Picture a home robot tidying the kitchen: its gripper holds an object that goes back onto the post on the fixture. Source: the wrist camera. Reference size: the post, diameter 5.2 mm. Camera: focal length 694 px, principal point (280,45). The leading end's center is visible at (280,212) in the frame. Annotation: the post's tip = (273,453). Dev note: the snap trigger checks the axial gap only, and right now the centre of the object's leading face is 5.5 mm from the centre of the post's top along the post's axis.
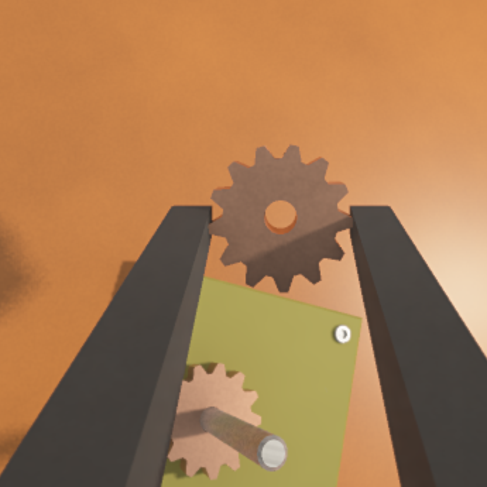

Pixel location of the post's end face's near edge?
(261,454)
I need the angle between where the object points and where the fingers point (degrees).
17
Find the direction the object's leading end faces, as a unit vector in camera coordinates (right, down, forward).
[0.00, 0.15, 0.99]
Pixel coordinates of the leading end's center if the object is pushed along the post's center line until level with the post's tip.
(272,217)
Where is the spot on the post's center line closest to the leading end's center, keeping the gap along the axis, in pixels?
(282,458)
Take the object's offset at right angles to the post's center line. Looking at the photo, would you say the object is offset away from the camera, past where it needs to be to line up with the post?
Yes
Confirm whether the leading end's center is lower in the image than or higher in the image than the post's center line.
Higher
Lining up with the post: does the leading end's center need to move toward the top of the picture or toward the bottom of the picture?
Down
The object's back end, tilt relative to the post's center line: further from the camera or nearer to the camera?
Nearer
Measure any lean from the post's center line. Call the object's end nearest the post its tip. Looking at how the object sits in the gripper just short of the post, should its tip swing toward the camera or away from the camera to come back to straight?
Its tip should swing 17° toward the camera.
